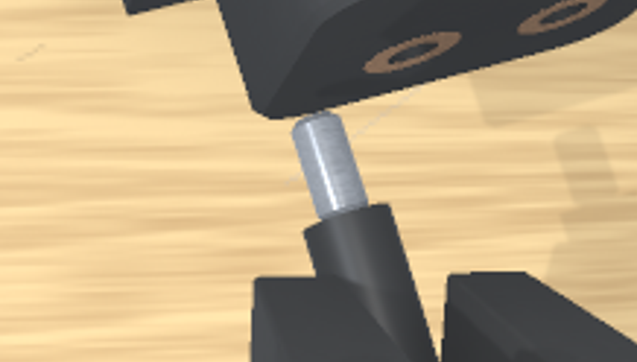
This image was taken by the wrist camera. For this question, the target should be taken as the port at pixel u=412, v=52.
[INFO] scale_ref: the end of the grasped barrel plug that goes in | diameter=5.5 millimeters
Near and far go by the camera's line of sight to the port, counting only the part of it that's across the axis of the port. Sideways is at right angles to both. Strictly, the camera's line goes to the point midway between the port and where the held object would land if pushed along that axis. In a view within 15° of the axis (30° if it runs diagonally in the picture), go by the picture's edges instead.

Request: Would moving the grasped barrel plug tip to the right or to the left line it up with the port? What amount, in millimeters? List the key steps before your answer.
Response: Tip at (313, 117), port at (412, 52)
Gap along the axis ≈ 3.3 mm
Pushed straight in, it lands at (303, 88)
Its miss has a component of 115.1 px to the left
Scale that way ≈ 9.51 px/mm
Offset = 115.1 / 9.51 = 12.1 mm
Final answer: right, 12.1 mm
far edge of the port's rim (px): (413, 58)
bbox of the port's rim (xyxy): [386, 41, 438, 63]
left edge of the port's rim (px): (386, 61)
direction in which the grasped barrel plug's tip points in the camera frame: [-0.26, -0.94, 0.24]
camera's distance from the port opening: 13.5 cm
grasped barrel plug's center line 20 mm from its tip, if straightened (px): (371, 302)
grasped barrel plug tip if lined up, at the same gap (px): (423, 81)
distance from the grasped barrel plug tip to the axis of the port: 12.1 mm
